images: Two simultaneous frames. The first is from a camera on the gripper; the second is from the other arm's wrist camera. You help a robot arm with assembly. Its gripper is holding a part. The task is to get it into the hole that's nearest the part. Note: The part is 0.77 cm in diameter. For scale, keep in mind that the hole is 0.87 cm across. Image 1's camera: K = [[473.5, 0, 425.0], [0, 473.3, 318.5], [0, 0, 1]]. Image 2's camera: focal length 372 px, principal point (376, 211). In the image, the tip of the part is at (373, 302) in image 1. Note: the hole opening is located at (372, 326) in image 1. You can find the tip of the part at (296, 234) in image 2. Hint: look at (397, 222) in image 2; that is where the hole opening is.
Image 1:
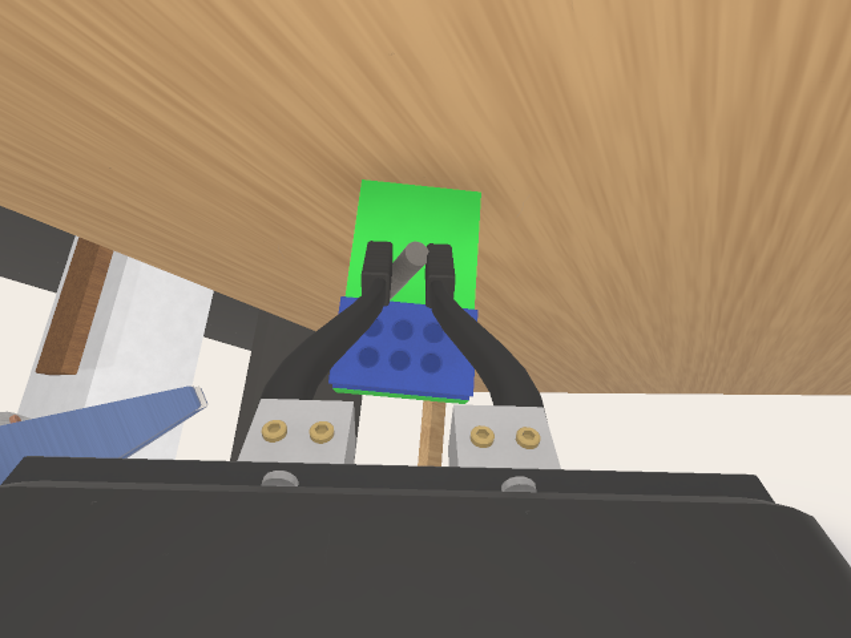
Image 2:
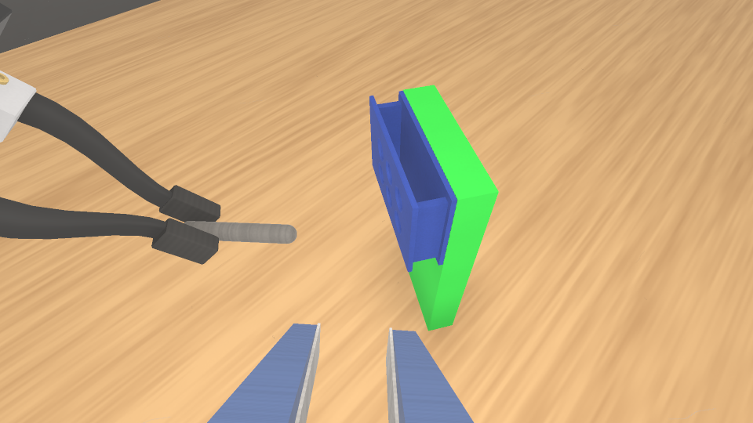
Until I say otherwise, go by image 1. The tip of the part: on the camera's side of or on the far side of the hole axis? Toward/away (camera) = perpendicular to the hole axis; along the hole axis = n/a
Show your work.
Image 1: leading end at (373, 302), hole at (372, 326)
Image 2: leading end at (296, 234), hole at (397, 222)
Let g be the gap along the axis, d the offset away from image 1's camera, and s the offset to the right in image 1
s ≈ 2.4 mm
In image 1 it looks 8.9 mm out along the axis: 0.27 g + 0.96 d - 0.02 s = 8.9
In image 2 it looks 40.5 mm out along the axis: 0.98 g + 0.11 d + 0.14 s = 40.5
Solving: g = 41.2 mm, d = -2.3 mm
Answer: camera's side

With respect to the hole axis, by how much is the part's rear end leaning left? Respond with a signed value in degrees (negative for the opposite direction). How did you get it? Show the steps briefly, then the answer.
Leading end at (373, 302)
30 mm back along its center line: (399, 273)
If it were straight, that would be at (368, 272)
The difference has a component of 30.1 px right
At about 3.11 px/mm, that's 30.1 / 3.11 = 9.7 mm
Its rear end leans asin(9.7 / 30) = 19° that way, so its leading end points left
Answer: -19

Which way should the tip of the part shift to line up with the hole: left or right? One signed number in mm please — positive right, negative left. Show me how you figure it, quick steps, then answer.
Leading end at (373, 302), hole at (372, 326)
Gap along the axis ≈ 41.0 mm
Pushed straight in, it lands at (378, 330)
Its miss has a component of 5.2 px right
Scale that way ≈ 2.17 px/mm
Offset = 5.2 / 2.17 = 2.4 mm
Answer: -2.4
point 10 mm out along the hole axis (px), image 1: (370, 320)
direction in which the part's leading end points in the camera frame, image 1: [-0.38, 0.28, 0.88]
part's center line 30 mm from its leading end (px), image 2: (225, 231)
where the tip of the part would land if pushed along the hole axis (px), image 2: (395, 214)

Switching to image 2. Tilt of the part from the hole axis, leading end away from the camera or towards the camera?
towards

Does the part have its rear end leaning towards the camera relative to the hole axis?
no
